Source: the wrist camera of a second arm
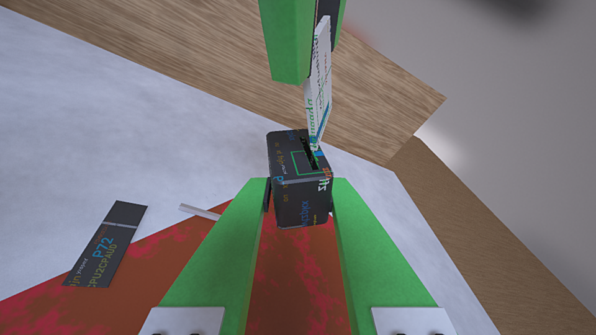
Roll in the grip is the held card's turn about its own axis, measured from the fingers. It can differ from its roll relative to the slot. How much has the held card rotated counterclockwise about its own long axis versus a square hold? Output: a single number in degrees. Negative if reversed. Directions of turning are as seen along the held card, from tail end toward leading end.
0
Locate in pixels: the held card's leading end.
(322, 127)
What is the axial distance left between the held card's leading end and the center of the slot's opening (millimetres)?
9.2 mm
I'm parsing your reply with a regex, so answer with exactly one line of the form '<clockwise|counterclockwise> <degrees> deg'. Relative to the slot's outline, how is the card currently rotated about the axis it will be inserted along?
clockwise 29 deg
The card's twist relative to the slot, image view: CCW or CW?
CW
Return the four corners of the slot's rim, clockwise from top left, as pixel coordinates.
(299, 136), (304, 135), (319, 169), (312, 169)
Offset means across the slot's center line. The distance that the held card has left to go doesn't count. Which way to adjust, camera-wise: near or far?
Near.
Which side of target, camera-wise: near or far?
Far.
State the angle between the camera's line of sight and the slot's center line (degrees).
58 deg
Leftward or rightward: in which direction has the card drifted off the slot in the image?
Rightward
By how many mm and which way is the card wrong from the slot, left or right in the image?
4.8 mm right
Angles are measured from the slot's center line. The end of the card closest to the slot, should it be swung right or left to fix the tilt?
It should be swung left.
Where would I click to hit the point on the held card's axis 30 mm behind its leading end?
(316, 40)
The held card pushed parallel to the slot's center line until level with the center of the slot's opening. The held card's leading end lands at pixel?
(320, 148)
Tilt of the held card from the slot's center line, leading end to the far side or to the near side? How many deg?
far side, 15 deg
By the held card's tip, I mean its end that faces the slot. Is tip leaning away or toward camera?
away
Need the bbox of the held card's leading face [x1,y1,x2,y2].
[310, 107, 331, 151]
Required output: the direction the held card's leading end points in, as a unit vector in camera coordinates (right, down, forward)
[0.13, 0.63, 0.77]
